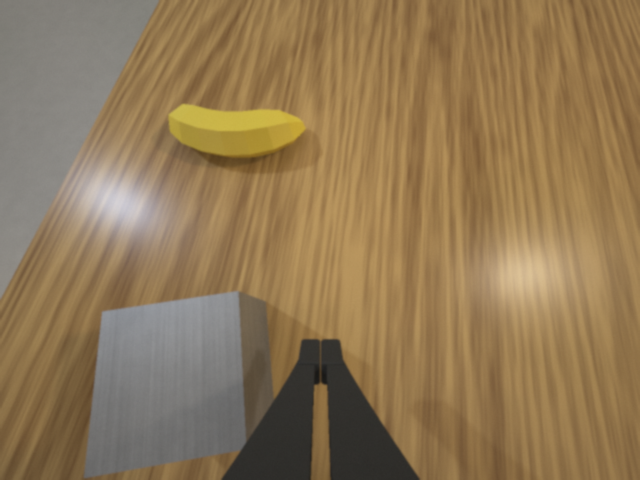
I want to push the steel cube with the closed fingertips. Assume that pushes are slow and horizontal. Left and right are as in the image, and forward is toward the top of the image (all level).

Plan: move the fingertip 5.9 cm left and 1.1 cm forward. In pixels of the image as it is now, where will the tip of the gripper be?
(196, 324)

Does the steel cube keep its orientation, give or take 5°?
No
